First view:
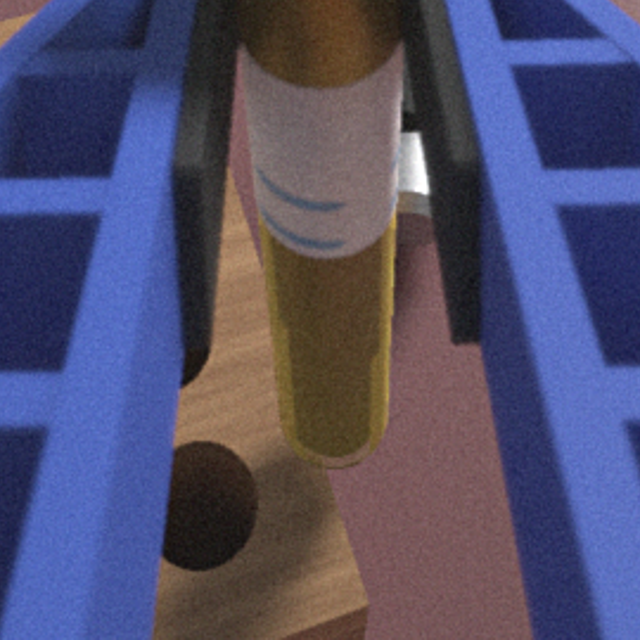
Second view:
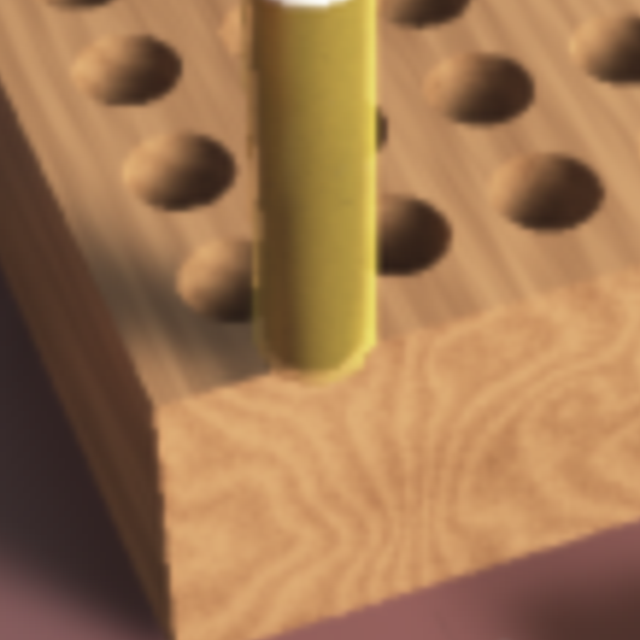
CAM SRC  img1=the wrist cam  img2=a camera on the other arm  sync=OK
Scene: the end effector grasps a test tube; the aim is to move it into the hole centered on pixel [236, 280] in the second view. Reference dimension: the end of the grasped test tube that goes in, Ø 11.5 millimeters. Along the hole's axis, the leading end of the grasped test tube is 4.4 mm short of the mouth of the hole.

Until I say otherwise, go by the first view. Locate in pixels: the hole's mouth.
[199, 503]
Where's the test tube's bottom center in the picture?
[333, 413]
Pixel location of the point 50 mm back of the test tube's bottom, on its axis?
[325, 169]
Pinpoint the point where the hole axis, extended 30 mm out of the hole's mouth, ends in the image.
[183, 386]
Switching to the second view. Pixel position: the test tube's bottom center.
[314, 347]
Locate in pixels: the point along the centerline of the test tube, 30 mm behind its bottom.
[309, 113]
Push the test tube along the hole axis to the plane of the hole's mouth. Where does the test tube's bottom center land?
[315, 376]
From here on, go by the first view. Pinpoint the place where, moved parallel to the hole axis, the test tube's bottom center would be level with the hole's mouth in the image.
[332, 429]
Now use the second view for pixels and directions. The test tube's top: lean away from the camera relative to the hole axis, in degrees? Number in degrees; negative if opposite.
+2
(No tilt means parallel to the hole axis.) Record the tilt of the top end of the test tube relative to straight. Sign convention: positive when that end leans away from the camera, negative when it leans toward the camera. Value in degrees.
2°
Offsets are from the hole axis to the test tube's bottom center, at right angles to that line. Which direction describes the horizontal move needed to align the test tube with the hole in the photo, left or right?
Left
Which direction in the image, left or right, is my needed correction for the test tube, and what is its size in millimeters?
Left, 7.6 mm
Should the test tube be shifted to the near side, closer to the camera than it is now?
No
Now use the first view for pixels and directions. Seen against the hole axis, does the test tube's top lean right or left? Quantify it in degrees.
Left, 2 degrees
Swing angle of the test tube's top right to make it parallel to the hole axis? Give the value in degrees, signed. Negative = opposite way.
+2
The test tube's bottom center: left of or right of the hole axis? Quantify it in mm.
Right, 14.4 mm
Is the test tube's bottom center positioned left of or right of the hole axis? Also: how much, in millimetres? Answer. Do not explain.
Right, 14.4 mm
